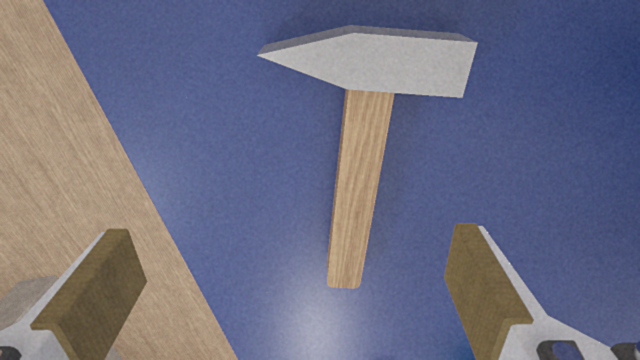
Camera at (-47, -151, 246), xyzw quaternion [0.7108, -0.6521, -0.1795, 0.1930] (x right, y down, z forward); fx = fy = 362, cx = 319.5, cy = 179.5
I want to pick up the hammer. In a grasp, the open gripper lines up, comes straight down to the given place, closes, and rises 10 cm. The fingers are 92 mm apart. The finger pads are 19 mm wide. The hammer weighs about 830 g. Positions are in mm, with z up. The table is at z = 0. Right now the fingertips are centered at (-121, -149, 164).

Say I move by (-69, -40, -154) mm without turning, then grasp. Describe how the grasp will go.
It swings in the fingers, since they grip too far from its center of mass.

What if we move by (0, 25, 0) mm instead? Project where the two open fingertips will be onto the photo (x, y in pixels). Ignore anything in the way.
(53, 250) and (364, 245)

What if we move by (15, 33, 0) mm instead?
(6, 205) and (342, 200)

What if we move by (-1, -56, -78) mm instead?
(324, 156) and (512, 152)

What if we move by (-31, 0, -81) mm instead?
(214, 194) and (386, 191)
